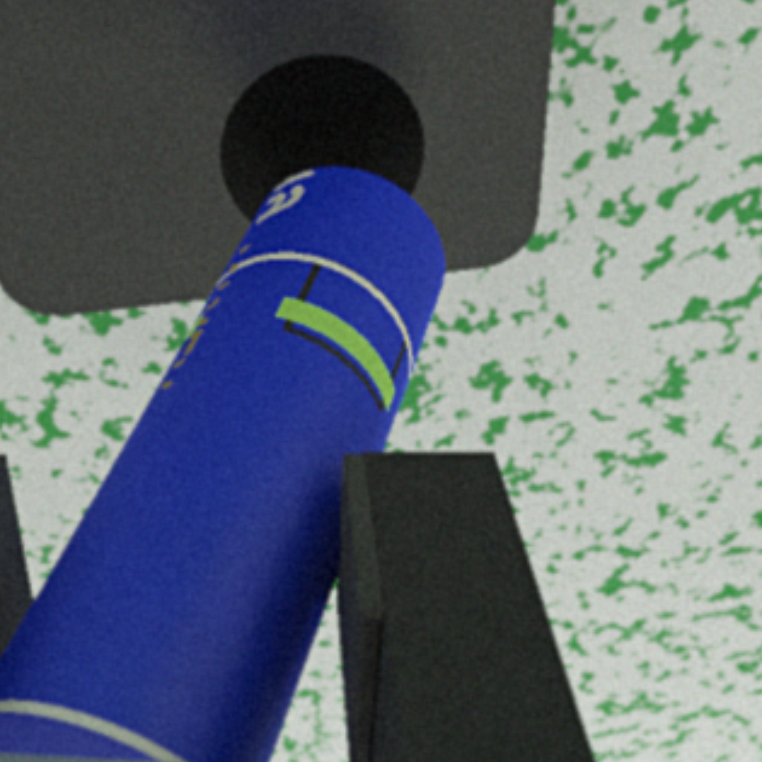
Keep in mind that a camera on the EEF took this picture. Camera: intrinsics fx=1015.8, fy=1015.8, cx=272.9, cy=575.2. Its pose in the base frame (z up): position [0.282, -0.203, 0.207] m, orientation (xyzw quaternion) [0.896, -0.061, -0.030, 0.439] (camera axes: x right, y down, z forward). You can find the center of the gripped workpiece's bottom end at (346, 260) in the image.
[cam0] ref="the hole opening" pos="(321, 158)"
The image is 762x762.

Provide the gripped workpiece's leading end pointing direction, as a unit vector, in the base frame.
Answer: [0.31, -0.03, -0.95]
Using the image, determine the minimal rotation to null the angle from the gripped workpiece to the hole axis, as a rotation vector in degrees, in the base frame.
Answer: [2, 18, 0]
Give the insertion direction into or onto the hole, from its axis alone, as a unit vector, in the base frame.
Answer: [0.00, 0.00, -1.00]
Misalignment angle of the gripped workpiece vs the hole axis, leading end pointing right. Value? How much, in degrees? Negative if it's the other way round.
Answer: 18
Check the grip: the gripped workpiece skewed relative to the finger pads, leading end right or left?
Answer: Right
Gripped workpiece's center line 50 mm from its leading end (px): (206, 563)
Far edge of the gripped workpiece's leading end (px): (350, 340)
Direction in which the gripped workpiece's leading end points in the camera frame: [0.31, -0.76, 0.57]
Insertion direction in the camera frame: [0.00, -0.79, 0.61]
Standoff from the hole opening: 24 mm
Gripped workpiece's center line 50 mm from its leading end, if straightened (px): (370, 580)
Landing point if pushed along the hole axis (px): (339, 158)
